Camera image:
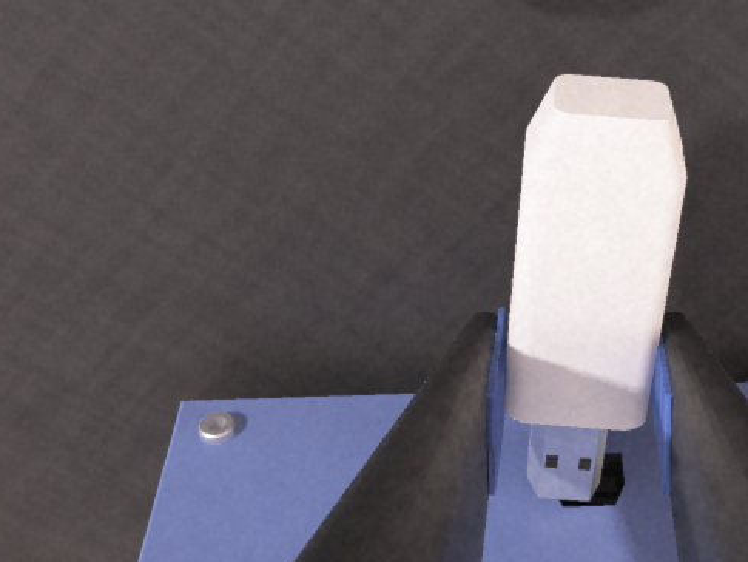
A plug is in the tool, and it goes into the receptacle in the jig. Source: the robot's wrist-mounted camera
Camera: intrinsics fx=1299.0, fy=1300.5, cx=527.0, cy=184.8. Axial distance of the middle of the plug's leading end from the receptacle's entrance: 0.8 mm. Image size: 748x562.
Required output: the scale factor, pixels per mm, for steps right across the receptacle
9.0
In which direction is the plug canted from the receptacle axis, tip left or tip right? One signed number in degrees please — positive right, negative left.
-6
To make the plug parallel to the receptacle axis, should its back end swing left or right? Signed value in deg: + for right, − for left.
-6
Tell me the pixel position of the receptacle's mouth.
(587, 479)
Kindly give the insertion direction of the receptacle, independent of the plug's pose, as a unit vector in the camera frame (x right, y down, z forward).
[0.03, 0.81, 0.59]
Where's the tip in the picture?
(563, 476)
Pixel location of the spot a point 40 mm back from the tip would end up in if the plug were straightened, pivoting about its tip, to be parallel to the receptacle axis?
(558, 184)
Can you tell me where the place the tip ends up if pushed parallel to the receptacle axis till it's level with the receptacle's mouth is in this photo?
(563, 481)
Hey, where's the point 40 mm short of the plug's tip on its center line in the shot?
(602, 169)
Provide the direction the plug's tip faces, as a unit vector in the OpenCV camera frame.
[-0.08, 0.84, 0.54]
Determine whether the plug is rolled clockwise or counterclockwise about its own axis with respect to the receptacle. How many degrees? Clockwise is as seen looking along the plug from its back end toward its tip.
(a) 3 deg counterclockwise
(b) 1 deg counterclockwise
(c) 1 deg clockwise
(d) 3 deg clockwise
d
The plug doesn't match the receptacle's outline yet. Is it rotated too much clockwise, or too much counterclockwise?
It's rotated too much clockwise.
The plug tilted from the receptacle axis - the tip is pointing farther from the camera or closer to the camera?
Closer
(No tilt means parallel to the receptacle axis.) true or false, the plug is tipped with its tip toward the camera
true
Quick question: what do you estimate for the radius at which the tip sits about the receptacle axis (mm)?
2.7 mm
